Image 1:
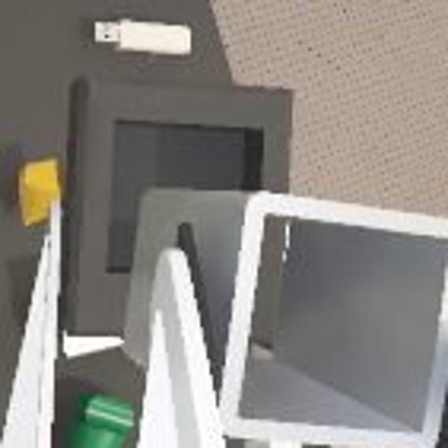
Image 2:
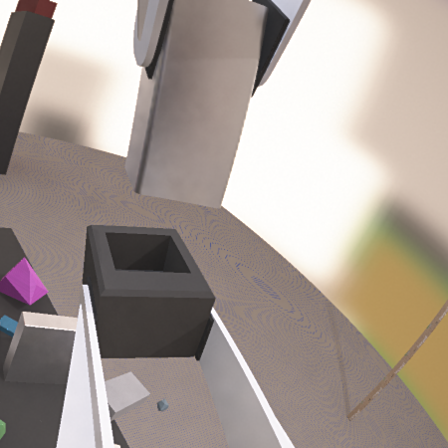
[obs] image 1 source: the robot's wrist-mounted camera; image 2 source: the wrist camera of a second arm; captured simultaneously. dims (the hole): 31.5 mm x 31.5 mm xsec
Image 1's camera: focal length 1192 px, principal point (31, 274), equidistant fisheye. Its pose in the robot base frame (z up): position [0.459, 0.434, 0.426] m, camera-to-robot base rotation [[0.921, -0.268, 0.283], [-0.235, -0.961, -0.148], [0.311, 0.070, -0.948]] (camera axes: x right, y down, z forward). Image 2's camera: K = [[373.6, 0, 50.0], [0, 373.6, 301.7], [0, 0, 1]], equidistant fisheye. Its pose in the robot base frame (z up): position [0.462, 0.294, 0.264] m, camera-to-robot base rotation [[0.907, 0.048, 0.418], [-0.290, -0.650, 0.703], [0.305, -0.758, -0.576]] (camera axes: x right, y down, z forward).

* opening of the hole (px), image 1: (186, 200)
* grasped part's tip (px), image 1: (214, 281)
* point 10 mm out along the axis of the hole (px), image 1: (194, 201)
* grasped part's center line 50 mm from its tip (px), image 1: (304, 312)
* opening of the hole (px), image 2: (146, 251)
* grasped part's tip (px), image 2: (170, 185)
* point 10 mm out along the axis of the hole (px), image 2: (149, 230)
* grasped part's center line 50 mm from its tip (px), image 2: (199, 45)
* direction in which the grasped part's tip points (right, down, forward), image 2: [-0.09, 0.78, 0.62]
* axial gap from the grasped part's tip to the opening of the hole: 35.5 mm
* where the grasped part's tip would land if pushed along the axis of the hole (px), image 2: (153, 269)
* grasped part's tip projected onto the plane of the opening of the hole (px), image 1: (183, 267)

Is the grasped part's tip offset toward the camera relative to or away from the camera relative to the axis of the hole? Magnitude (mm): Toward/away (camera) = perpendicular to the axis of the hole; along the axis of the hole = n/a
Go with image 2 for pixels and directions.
toward, 13.1 mm

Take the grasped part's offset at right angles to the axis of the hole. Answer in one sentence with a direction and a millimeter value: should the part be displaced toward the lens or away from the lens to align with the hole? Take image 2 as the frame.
It should be displaced 13.1 mm away from the lens.

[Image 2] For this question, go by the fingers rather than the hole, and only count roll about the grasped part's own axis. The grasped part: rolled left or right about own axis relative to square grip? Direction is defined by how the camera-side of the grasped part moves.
left

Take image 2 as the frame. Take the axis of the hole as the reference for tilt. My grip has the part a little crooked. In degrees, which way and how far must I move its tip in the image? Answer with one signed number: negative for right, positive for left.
-4°

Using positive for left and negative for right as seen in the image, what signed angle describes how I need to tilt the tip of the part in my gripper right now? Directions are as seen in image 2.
-4°

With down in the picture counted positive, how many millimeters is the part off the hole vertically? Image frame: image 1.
13.9 mm

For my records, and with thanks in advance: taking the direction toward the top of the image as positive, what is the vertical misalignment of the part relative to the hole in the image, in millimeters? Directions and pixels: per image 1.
-13.9 mm
